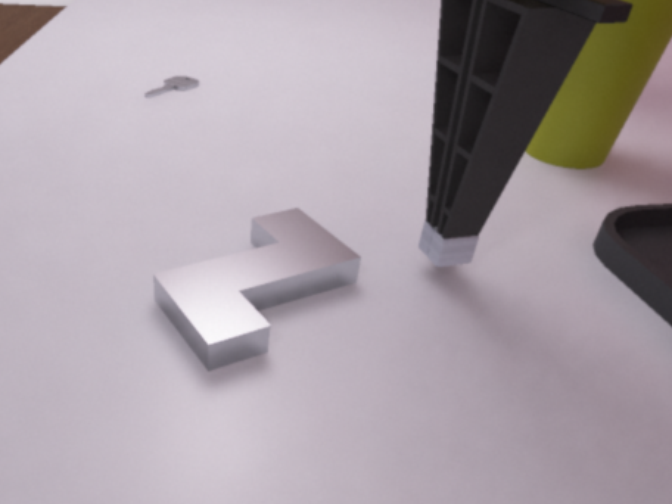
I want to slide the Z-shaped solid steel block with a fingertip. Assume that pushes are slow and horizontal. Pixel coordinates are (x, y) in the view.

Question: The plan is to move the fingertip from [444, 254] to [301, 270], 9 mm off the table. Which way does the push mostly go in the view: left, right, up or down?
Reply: left

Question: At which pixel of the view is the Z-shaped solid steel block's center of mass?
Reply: [258, 278]

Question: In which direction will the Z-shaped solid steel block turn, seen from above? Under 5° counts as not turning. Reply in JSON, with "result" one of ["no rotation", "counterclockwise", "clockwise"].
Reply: {"result": "no rotation"}
